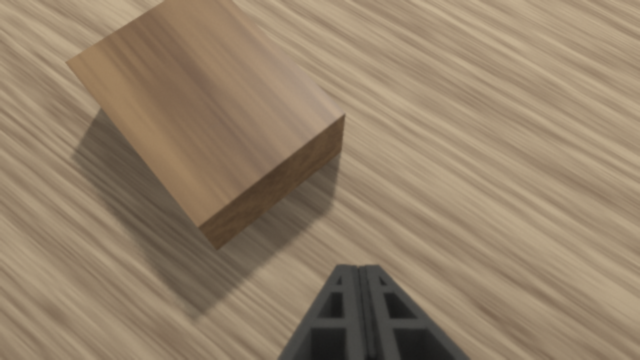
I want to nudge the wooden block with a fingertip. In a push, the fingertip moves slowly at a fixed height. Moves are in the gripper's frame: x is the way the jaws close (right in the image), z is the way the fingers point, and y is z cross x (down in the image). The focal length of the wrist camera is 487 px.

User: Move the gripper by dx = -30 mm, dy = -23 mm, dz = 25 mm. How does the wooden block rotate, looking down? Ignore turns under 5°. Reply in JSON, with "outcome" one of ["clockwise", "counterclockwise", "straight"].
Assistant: {"outcome": "straight"}
